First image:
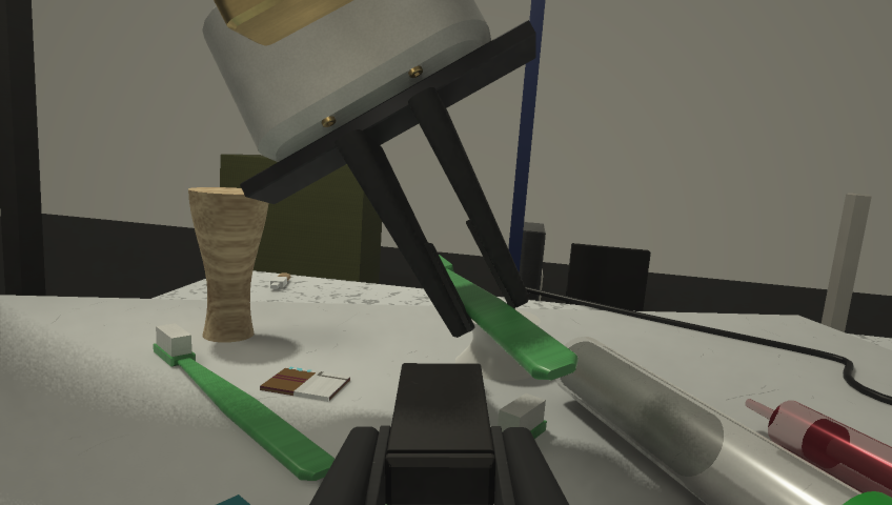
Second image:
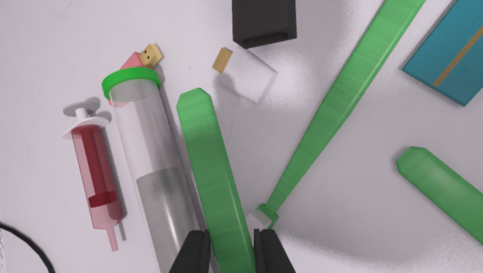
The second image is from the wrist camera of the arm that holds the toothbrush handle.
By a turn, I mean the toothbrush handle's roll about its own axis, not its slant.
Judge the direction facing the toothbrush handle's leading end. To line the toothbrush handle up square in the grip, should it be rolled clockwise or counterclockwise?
Counterclockwise

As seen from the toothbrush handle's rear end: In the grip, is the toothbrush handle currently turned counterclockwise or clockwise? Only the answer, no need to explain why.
Counterclockwise
